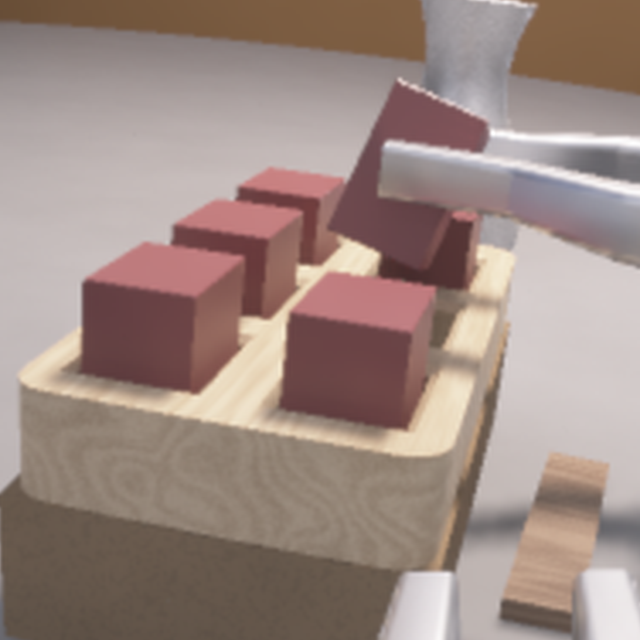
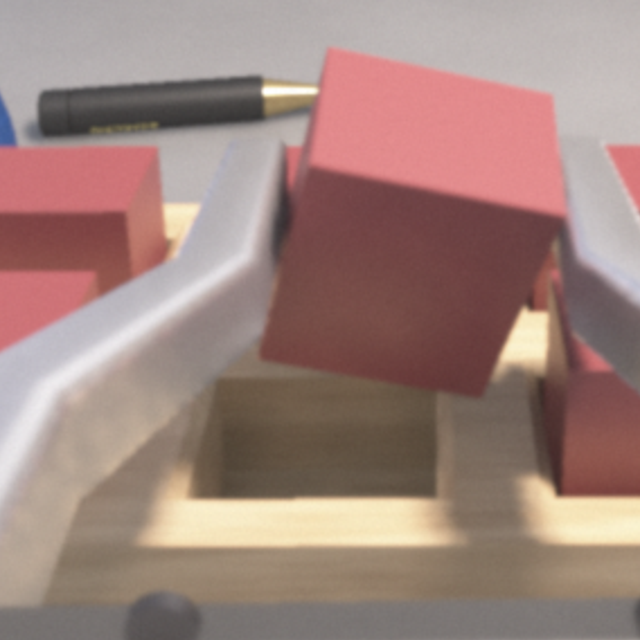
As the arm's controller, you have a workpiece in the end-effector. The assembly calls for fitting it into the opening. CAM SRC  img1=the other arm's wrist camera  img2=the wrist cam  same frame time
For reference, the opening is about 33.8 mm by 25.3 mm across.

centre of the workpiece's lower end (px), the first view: (379, 250)
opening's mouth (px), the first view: (398, 315)
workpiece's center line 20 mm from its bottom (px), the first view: (414, 174)
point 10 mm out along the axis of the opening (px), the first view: (404, 275)
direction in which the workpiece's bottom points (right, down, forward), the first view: [-0.43, 0.90, 0.12]
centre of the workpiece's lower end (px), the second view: (375, 313)
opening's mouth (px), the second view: (320, 422)
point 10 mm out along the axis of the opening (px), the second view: (317, 364)
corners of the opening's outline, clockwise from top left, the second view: (217, 366), (437, 365), (439, 487), (183, 489)
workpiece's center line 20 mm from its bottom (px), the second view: (408, 220)
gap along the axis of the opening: 13 mm
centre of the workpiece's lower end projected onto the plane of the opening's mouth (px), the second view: (376, 386)
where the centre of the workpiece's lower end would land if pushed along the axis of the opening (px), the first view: (372, 301)
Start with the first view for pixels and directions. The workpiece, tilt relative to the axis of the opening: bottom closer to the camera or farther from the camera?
closer
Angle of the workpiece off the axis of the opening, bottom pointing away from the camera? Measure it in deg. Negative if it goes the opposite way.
-12
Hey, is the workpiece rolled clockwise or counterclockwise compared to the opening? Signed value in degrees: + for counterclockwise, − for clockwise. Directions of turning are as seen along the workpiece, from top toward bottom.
0
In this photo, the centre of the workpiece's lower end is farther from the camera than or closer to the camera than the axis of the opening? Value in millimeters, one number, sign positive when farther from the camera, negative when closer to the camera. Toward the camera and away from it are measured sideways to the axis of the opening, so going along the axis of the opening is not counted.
9
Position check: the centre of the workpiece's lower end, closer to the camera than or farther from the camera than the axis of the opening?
farther
